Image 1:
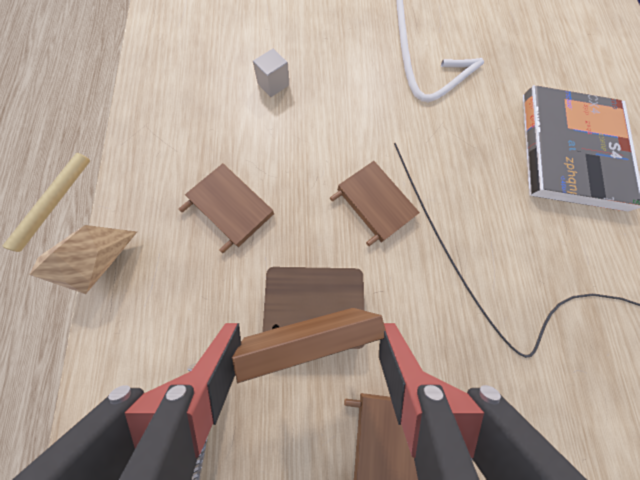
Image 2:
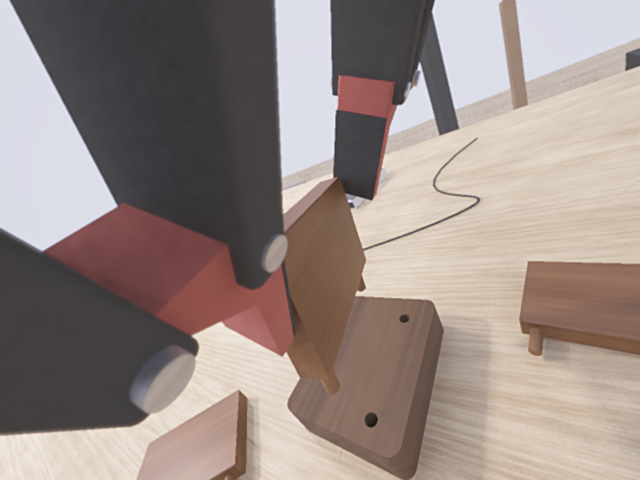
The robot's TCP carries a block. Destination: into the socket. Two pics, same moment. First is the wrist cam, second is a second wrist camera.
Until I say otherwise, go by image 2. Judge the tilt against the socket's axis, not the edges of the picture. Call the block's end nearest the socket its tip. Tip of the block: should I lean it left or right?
Right.
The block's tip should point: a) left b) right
b
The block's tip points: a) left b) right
a
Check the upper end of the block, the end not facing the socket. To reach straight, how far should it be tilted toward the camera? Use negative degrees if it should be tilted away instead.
2°
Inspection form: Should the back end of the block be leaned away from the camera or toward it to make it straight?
The back end should be leaned 2° toward the camera.
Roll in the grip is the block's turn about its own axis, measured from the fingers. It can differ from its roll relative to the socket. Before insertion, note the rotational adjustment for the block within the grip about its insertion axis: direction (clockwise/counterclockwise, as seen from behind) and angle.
Clockwise, 13°
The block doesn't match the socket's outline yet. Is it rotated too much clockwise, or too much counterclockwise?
It's rotated too much counterclockwise.
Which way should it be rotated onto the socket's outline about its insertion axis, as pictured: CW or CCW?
CW
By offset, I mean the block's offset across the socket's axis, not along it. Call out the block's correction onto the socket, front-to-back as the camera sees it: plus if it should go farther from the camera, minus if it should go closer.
+2.4 mm
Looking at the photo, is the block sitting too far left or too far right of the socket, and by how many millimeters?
Too far left, 6.8 mm
